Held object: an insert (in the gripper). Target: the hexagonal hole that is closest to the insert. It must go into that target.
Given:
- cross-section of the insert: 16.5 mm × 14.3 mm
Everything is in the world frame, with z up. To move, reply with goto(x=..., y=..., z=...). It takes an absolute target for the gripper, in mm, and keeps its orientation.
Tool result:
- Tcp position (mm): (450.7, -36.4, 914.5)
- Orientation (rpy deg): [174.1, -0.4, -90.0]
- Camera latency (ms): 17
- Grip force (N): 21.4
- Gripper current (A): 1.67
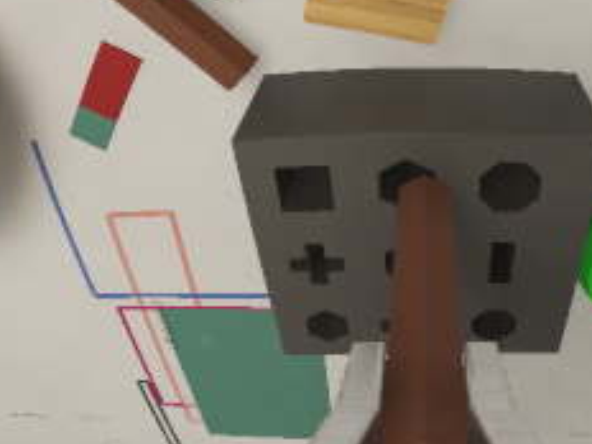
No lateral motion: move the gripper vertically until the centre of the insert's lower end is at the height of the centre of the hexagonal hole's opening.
goto(x=450.7, y=-36.4, z=912.4)
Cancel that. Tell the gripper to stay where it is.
goto(x=450.7, y=-36.4, z=914.5)
